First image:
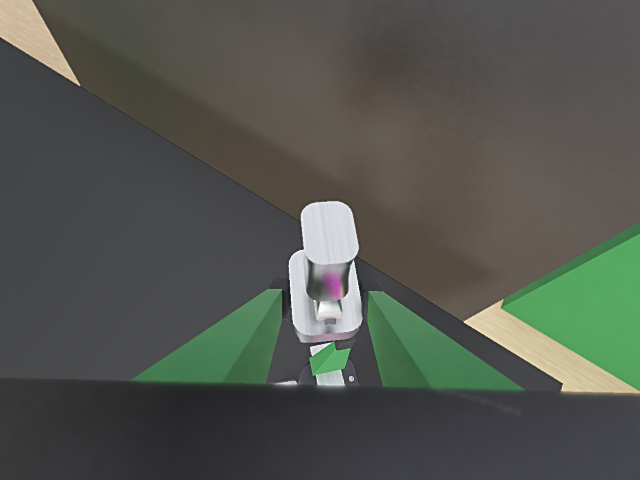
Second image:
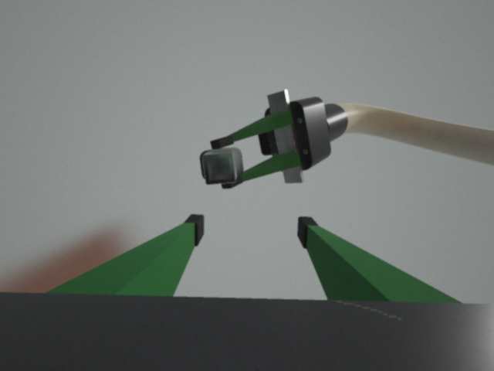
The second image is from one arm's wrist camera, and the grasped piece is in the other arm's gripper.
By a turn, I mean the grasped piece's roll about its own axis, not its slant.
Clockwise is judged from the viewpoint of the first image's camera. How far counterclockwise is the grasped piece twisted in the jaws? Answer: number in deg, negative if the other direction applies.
8
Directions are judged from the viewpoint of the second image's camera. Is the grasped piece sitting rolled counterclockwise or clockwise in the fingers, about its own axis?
clockwise
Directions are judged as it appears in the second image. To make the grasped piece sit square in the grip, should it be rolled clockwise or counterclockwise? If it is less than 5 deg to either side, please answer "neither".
counterclockwise
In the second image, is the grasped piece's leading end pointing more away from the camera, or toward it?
toward
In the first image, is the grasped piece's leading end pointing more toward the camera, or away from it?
away
